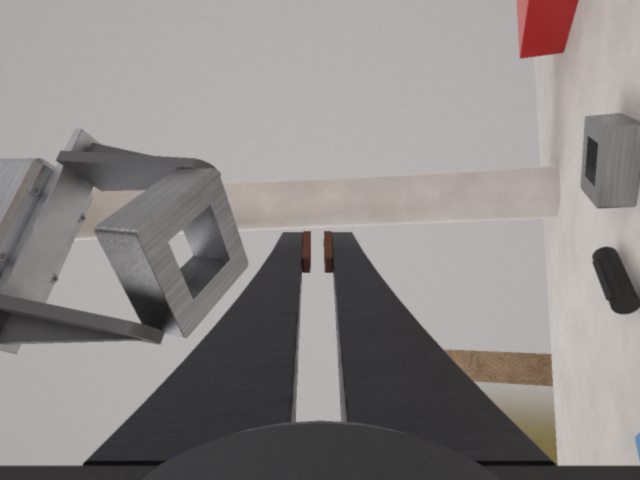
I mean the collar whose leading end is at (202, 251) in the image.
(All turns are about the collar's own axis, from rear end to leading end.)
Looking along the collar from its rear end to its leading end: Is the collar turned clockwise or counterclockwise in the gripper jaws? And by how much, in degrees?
32 degrees counterclockwise

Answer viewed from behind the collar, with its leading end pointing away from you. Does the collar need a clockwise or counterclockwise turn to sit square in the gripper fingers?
Clockwise
